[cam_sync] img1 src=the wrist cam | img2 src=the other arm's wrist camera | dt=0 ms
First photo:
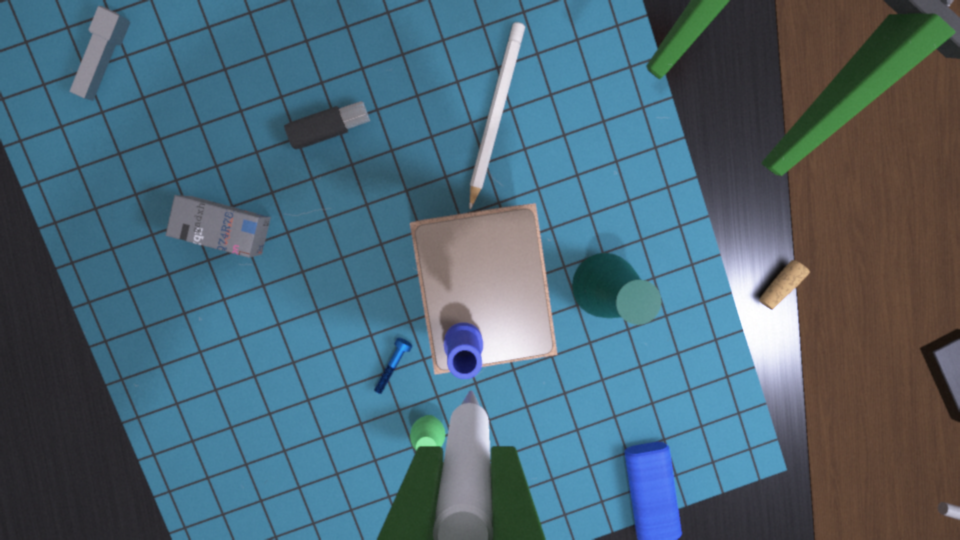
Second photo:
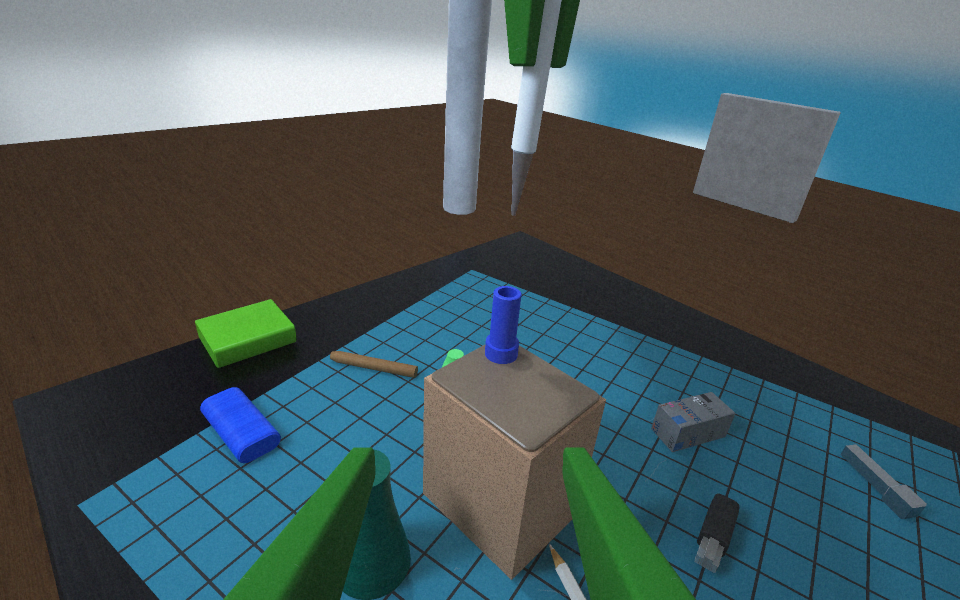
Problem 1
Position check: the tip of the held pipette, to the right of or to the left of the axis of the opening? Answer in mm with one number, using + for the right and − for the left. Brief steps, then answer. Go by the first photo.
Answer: Tip at [470, 393], opening at [464, 362]
Gap along the axis ≈ 44.4 mm
Pushed straight in, it lands at [468, 362]
Its miss has a component of 3.6 px to the right
Scale that way ≈ 2.36 px/mm
Offset = 3.6 / 2.36 = 1.5 mm
Answer: +1.5
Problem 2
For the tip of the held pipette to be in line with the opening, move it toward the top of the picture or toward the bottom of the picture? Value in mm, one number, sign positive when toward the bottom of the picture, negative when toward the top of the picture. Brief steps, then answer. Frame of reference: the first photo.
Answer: Tip at [470, 393], opening at [464, 362]
Gap along the axis ≈ 44.4 mm
Pushed straight in, it lands at [468, 362]
Its miss has a component of 0.1 px toward the bottom of the picture
Scale that way ≈ 2.31 px/mm
Offset = 0.1 / 2.31 = 0.0 mm
Answer: 0.0
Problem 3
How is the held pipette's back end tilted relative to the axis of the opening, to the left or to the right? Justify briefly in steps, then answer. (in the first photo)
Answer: Tip at [470, 393]
50 mm back along its center line: [468, 442]
If it were straight, that would be at [475, 448]
The difference has a component of 7.4 px to the left
At about 3.71 px/mm, that's 7.4 / 3.71 = 2.0 mm
Its back end leans asin(2.0 / 50) = 2° that way, so its tip points to the right
Answer: Left
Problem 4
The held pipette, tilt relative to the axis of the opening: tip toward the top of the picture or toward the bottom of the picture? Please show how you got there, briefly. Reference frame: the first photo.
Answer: Tip at [470, 393]
50 mm back along its center line: [468, 442]
If it were straight, that would be at [475, 448]
The difference has a component of 5.6 px toward the top of the picture
At about 3.59 px/mm, that's 5.6 / 3.59 = 1.6 mm
Its back end leans asin(1.6 / 50) = 2° that way, so its tip points toward the bottom of the picture
Answer: Down
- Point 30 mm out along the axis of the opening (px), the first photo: [465, 381]
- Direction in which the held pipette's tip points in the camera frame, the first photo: [0.00, -0.06, 1.00]
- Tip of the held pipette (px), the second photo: [513, 214]
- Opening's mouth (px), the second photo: [507, 292]
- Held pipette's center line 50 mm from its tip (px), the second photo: [530, 108]
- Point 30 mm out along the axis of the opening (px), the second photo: [513, 241]
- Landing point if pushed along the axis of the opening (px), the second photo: [505, 293]
